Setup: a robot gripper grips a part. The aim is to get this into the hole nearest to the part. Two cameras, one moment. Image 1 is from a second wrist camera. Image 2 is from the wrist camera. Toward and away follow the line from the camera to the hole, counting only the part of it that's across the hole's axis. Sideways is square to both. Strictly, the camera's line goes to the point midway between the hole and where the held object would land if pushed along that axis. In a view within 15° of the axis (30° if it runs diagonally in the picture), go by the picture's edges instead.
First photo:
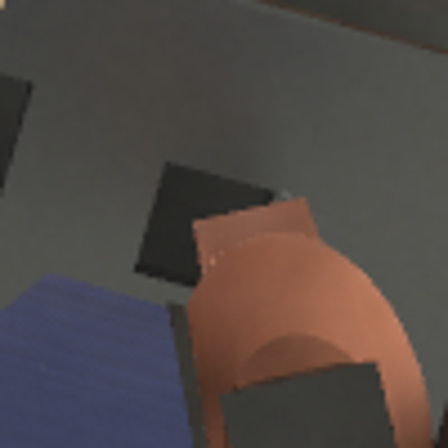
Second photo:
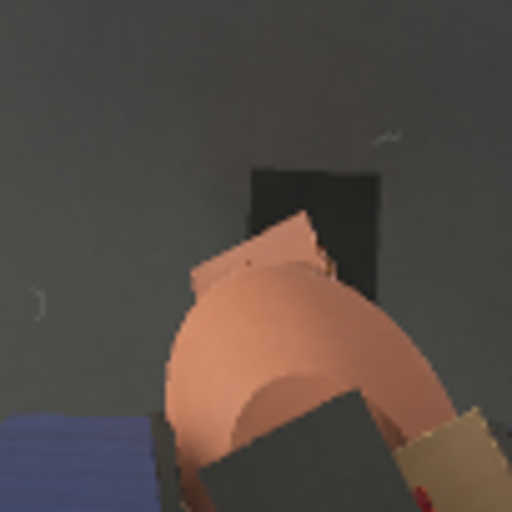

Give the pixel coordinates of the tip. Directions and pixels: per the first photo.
(260, 263)
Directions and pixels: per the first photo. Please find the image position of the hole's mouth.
(204, 231)
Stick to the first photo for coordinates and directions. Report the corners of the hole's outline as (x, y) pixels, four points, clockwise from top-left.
(165, 161), (275, 191), (243, 302), (133, 272)
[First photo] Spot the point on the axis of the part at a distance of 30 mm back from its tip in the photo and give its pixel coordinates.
(303, 422)
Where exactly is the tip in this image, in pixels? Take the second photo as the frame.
(277, 296)
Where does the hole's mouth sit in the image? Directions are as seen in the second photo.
(314, 236)
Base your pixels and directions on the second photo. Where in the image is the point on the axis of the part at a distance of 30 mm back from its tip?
(324, 467)
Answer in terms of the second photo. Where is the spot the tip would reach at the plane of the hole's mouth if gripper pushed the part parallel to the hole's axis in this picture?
(277, 256)
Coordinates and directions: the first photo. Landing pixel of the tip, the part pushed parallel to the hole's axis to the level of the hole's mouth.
(240, 221)
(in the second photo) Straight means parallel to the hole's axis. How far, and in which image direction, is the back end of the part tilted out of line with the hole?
5° to the right
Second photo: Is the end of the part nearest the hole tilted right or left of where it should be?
left
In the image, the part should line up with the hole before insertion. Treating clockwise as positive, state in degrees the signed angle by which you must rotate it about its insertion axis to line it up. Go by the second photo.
+29°
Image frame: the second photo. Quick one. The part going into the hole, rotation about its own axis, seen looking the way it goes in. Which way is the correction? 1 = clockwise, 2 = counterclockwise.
1
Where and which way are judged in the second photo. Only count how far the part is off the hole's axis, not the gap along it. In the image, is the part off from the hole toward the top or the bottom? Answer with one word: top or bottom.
bottom
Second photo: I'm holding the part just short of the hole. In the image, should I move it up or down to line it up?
up
